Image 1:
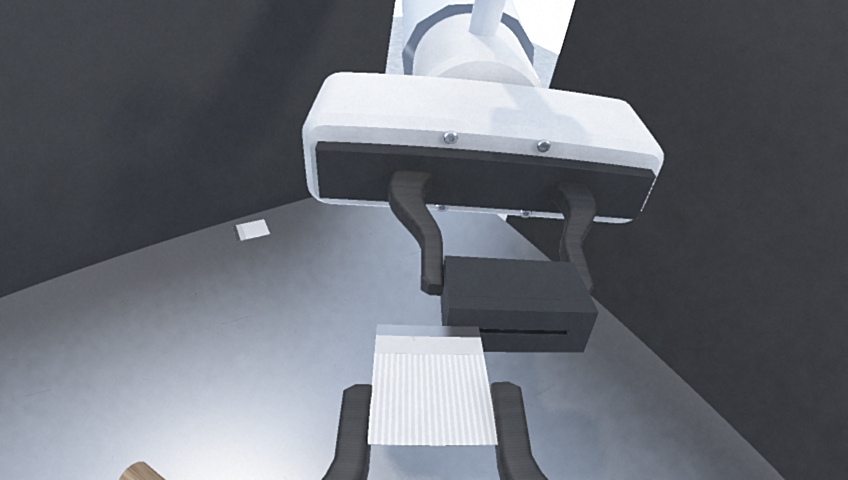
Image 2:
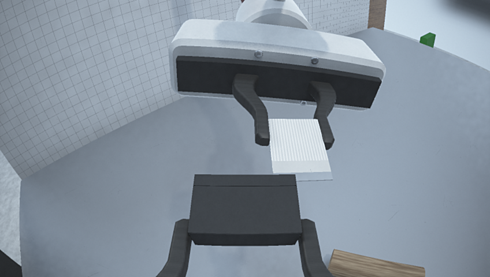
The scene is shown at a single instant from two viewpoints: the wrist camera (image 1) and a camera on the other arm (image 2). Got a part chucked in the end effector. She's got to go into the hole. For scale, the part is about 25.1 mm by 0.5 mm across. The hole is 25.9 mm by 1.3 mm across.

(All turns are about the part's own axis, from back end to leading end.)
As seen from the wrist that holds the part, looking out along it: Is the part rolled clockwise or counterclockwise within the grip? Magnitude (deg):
clockwise, 4 degrees
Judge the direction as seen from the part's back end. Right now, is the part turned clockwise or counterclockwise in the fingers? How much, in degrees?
clockwise, 4 degrees
